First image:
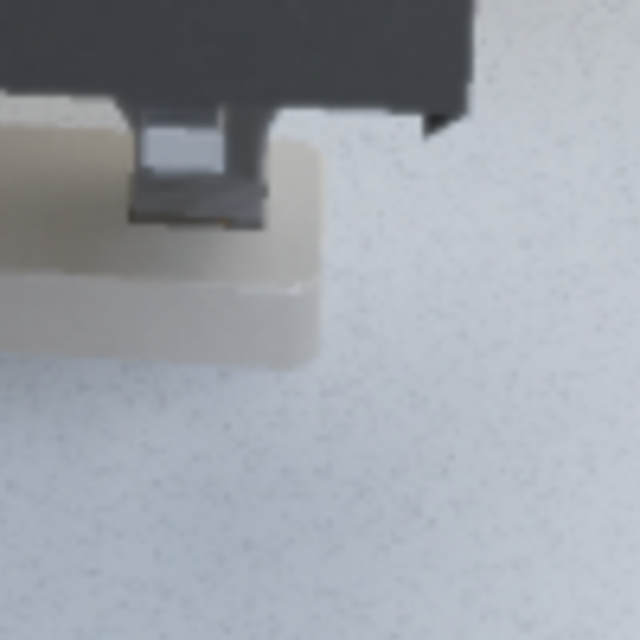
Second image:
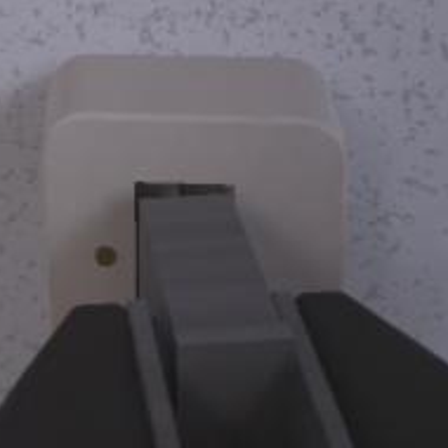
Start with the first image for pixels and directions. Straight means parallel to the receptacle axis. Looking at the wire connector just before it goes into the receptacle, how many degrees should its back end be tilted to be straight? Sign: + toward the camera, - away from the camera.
-9°
